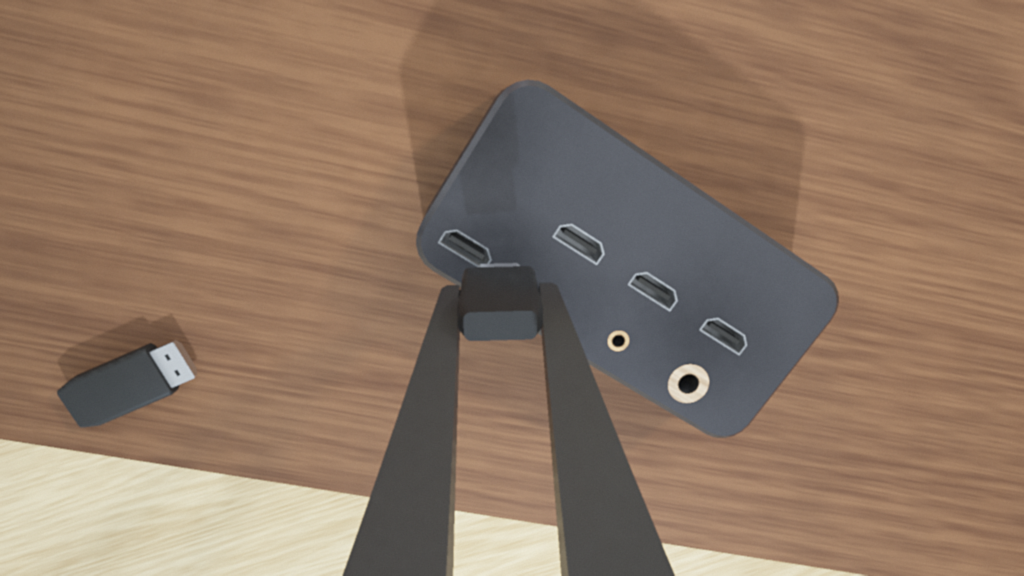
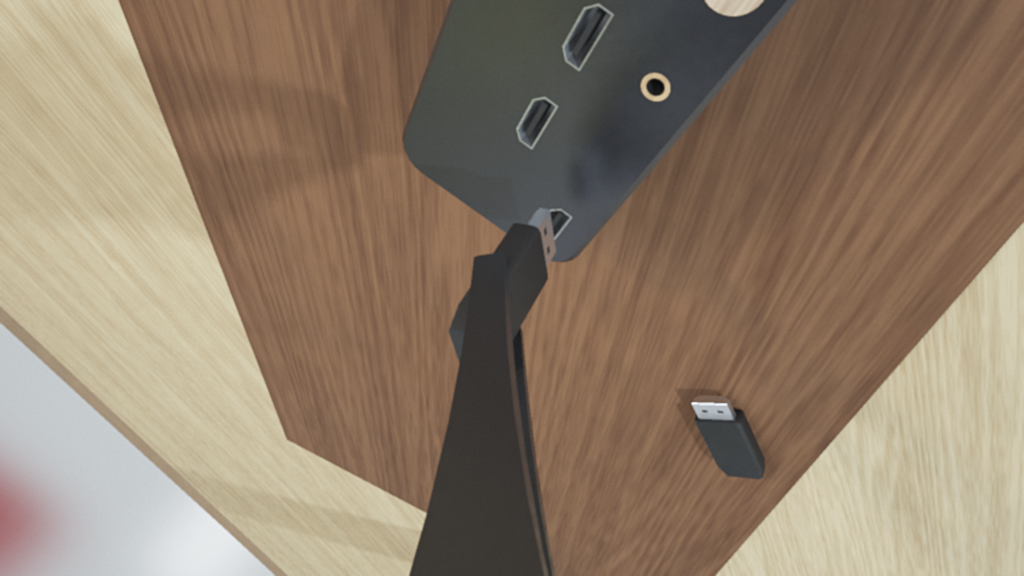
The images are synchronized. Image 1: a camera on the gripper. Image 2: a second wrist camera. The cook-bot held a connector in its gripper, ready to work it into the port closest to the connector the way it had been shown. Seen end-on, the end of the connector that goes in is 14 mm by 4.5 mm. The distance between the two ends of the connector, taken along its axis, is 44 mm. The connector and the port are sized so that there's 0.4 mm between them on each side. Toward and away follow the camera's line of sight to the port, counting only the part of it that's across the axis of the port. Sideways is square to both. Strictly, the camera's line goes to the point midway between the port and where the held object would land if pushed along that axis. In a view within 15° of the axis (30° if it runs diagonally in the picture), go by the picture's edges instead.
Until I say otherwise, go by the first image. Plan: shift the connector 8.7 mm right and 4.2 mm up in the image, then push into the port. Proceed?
No. That move goes the wrong way. Turn the connector 34.1° clockwise, as seen from its back end. Shift the connector 8.7 mm left and 4.2 mm up in the image. Then slide it straight in.
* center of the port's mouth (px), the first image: (466, 248)
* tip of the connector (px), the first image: (498, 271)
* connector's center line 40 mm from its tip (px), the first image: (500, 320)
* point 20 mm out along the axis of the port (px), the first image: (466, 264)
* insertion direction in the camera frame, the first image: [-0.06, -0.27, 0.96]
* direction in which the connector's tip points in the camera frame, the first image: [-0.03, -0.29, 0.96]
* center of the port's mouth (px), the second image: (551, 226)
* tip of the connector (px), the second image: (545, 229)
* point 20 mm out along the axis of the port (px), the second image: (520, 272)
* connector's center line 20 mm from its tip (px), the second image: (512, 281)
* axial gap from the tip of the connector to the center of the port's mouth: 11.2 mm
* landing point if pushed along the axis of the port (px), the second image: (562, 204)
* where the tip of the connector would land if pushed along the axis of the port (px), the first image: (497, 261)
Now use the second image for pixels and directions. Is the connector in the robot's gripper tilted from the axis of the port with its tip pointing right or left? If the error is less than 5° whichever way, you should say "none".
none
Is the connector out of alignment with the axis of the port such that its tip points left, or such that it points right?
left
